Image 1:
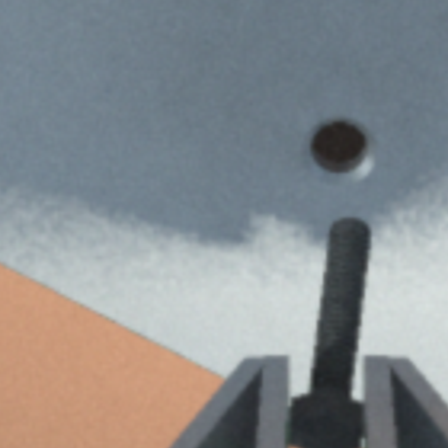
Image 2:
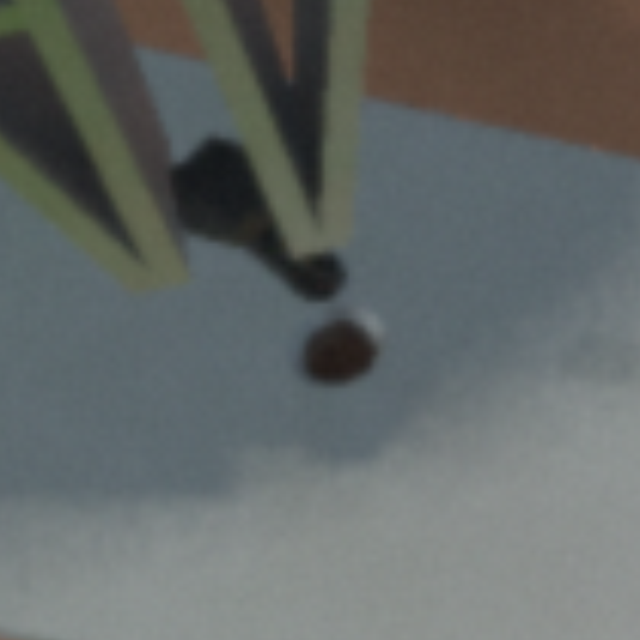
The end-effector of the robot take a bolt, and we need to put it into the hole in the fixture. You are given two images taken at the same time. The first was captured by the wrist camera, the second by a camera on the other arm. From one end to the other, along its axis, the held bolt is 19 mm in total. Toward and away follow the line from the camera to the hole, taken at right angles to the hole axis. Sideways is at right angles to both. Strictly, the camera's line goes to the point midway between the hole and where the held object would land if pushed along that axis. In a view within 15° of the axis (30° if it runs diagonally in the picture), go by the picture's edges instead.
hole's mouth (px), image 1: (339,151)
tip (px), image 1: (350,231)
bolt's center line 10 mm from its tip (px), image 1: (337,338)
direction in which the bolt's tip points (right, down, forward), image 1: [0.10, -0.79, 0.61]
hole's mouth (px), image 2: (336,345)
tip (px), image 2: (319,277)
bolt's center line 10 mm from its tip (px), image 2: (268,230)
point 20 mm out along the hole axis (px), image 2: (252,139)
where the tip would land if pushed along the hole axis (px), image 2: (355,367)
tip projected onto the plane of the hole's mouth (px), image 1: (349,172)
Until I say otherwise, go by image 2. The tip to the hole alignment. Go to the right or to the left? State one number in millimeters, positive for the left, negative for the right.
0.5
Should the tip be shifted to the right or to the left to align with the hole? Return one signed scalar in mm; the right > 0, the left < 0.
-0.5
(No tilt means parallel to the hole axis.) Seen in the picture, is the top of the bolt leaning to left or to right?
left
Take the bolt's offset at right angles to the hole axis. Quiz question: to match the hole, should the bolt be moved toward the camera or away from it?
Away from it
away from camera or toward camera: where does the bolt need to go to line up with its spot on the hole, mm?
away from camera, 1.8 mm
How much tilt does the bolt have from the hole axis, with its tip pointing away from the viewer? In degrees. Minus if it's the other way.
17
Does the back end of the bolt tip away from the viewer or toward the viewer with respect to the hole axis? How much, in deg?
17° toward
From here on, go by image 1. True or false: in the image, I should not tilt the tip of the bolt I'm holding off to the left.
False
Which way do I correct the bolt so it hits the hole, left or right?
left
